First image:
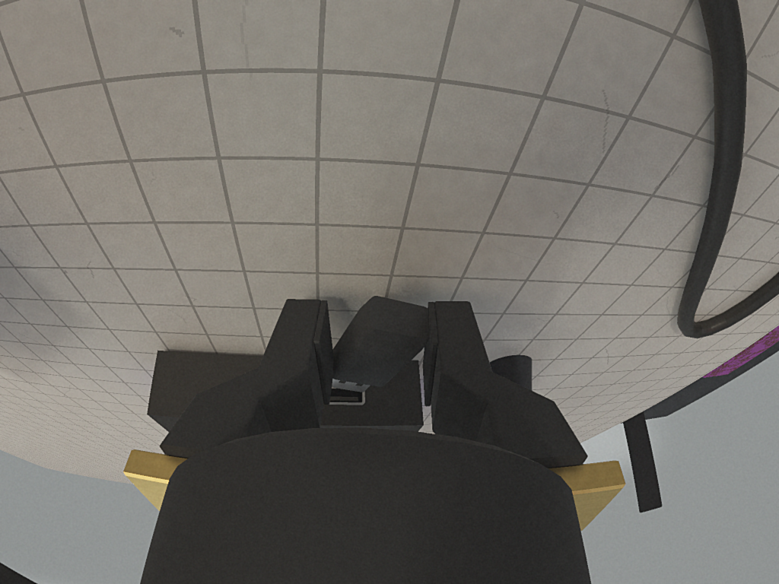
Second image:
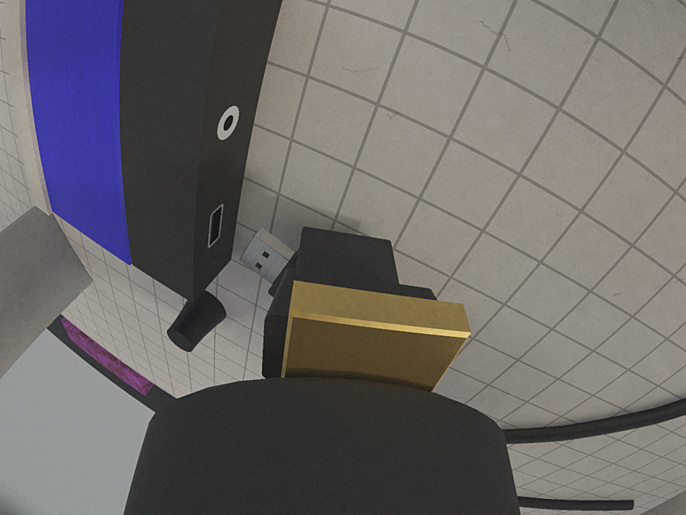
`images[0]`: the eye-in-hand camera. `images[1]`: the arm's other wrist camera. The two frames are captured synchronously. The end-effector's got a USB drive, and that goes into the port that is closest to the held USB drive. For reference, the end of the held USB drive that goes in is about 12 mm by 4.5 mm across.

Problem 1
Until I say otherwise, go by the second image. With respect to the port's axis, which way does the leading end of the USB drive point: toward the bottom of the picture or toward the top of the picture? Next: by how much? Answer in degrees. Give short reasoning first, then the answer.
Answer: Leading end at (249, 243)
10 mm back along its center line: (278, 264)
If it were straight, that would be at (280, 260)
The difference has a component of 5.2 px toward the bottom of the picture
At about 3.58 px/mm, that's 5.2 / 3.58 = 1.5 mm
Its back end leans asin(1.5 / 10) = 9° that way, so its leading end points toward the top of the picture
Answer: up, 9°
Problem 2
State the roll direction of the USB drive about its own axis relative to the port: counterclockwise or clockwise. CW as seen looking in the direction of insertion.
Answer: clockwise
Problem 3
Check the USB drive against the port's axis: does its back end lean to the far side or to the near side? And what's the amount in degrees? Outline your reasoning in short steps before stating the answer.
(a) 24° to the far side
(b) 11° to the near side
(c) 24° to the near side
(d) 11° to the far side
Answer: If it were straight, the USB drive would be seen about 74° from end-on
It's seen about 85° from end-on
Its back end leans 85 - 74 = 11° to the far side, so its leading end points to the near side
Answer: d
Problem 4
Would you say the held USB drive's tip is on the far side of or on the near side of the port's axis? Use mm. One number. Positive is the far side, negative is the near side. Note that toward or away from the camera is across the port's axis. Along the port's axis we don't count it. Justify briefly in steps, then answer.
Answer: The second image: leading end at (249, 243), port at (215, 226)
The first image: leading end at (345, 383), port at (343, 395)
Let g be the gap along the axis, d the offset away from the second image's camera, and s the offset downward in the second image
s ≈ -0.2 mm
In the second image it looks 10.9 mm out along the axis: 0.93 g + 0.38 d = 10.9
In the first image it looks -0.1 mm across the axis (right is positive): 0.62 d + 0.78 s = -0.1
Solving: g = 11.7 mm, d = 0.1 mm
Answer: 0.1
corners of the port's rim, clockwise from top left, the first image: (325, 388), (362, 388), (362, 402), (325, 402)
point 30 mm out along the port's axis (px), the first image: (349, 360)
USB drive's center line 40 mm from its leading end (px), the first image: (396, 323)
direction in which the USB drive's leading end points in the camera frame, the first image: [-0.38, 0.52, 0.77]
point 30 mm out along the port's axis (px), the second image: (305, 274)
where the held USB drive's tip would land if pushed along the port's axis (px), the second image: (215, 225)
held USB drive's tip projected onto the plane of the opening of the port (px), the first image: (343, 395)
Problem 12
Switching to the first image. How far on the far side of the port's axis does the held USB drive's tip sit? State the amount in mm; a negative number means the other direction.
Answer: 0.1
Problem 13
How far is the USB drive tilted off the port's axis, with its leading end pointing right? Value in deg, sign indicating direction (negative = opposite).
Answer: -13
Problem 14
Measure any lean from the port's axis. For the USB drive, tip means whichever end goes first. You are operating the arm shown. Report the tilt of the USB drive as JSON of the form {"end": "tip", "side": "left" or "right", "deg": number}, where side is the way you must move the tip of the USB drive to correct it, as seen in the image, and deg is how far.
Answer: {"end": "tip", "side": "right", "deg": 13}
